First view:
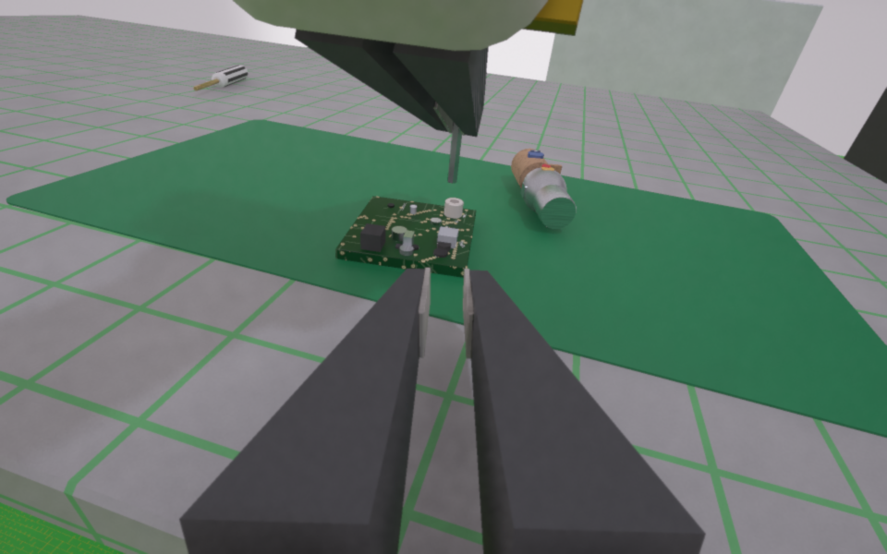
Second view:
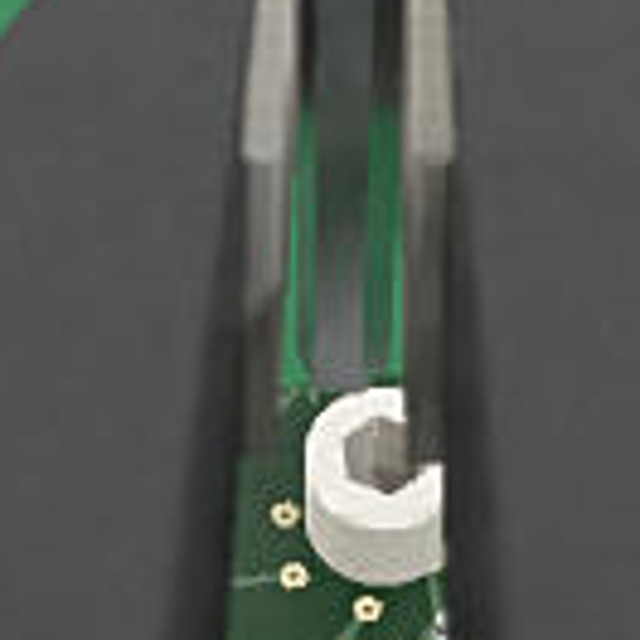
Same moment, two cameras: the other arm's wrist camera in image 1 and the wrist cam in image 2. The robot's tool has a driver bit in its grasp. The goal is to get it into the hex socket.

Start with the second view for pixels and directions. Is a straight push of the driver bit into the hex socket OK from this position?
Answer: No. Turn the driver bit 13° clockwise, as seen from its back end. Shift the driver bit 2.8 mm right. Then push it straight in.
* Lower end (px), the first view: (451, 181)
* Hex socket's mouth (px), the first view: (454, 201)
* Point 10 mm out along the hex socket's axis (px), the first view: (456, 184)
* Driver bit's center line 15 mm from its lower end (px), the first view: (454, 155)
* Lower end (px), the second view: (343, 360)
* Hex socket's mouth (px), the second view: (384, 454)
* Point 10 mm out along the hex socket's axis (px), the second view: (388, 373)
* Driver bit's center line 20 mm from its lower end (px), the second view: (347, 174)
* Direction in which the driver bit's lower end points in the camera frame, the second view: [-0.01, 0.64, 0.77]
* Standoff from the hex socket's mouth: 10.9 mm
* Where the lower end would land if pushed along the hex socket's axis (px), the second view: (341, 448)
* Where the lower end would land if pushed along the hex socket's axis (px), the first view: (449, 200)
